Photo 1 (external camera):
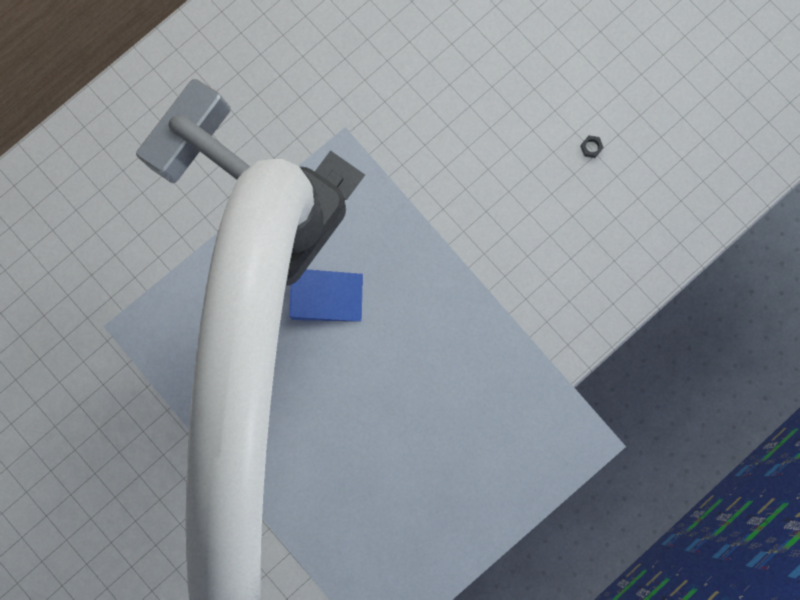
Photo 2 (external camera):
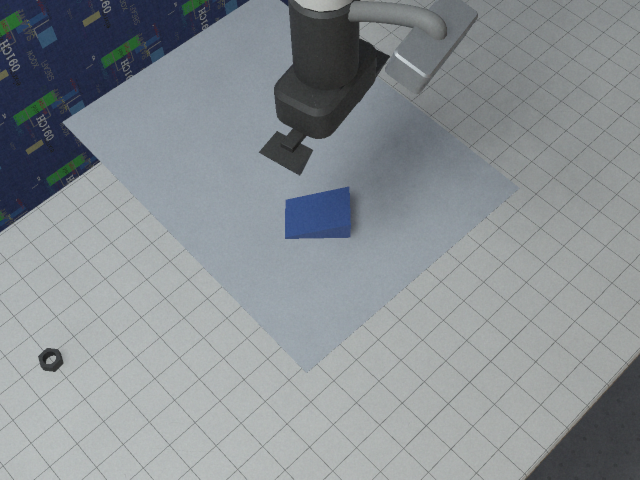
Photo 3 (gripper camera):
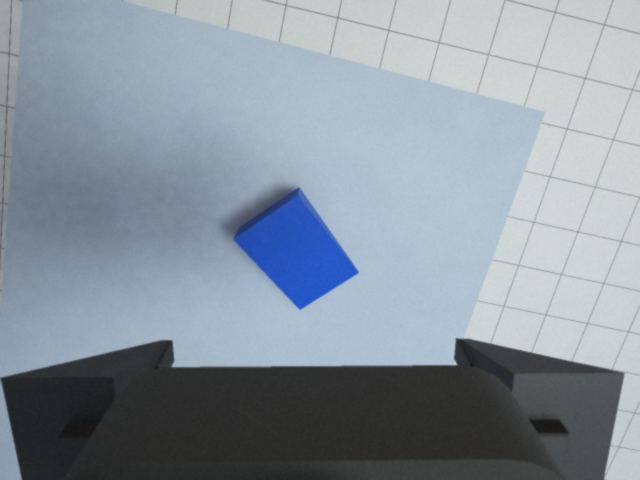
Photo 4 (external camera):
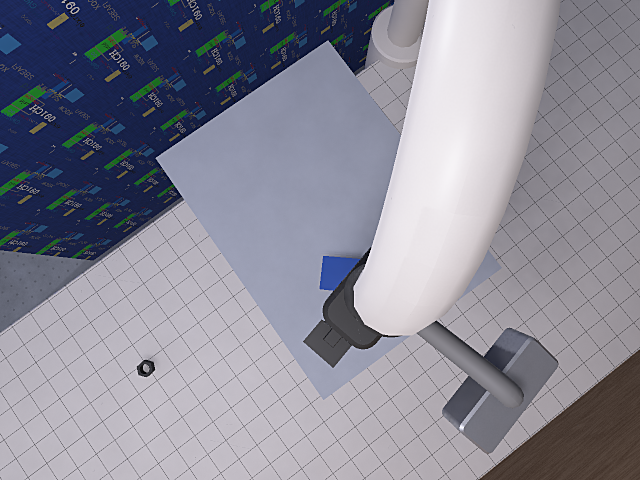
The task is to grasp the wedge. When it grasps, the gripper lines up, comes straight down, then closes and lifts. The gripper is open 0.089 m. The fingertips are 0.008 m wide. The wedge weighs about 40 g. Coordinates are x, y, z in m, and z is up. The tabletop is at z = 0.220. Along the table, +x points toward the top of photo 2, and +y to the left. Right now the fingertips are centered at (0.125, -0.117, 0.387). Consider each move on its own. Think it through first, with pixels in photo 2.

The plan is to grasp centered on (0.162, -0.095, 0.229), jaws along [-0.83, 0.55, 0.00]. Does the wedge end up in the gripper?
Open fingertips: (284, 232) and (332, 171)
Their height above the table: 0.009 m
Way in: clear.
The fingers overlap it by 0.005 m from their tips.
They meet a corner or a slope.
That's too steep for friction to hold.
Answer: No.

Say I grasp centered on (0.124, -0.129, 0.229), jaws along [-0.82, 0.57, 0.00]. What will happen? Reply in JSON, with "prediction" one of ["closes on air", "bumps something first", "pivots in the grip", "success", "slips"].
Open fingertips: (317, 263) and (366, 201)
Their height above the table: 0.009 m
Way in: clear.
The fingers overlap it by 0.016 m from their tips.
They meet a corner or a slope.
That's too steep for friction to hold.
Answer: {"prediction": "slips"}

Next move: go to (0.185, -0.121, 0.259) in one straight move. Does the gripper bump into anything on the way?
Path of the gripper's tip: (327, 135) to (333, 165)
Height above the table: 0.167 m to 0.039 m
Nothing is in the way.
Answer: No
